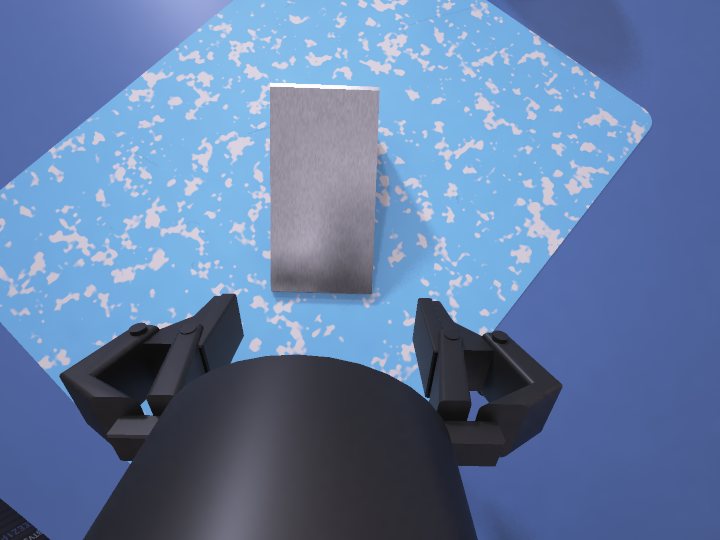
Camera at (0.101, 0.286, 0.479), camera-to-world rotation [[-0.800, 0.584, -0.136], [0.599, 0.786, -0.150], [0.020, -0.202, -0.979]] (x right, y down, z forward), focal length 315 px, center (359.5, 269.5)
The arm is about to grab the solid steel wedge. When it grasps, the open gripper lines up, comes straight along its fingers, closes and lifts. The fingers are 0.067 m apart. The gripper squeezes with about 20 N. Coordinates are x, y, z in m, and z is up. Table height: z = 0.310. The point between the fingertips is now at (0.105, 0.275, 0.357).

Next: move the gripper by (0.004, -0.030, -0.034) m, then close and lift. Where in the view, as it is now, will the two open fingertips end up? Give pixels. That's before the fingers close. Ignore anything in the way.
(226, 275) and (359, 279)

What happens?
The fingers miss it, and close on air.

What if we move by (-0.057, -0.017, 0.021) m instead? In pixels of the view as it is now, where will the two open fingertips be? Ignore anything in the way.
(331, 175) and (521, 180)

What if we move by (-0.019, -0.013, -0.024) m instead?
(277, 271) and (418, 274)

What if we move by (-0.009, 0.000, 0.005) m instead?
(255, 300) and (435, 304)

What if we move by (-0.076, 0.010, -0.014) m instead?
(405, 233) and (551, 237)

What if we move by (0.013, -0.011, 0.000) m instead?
(195, 312) and (370, 316)
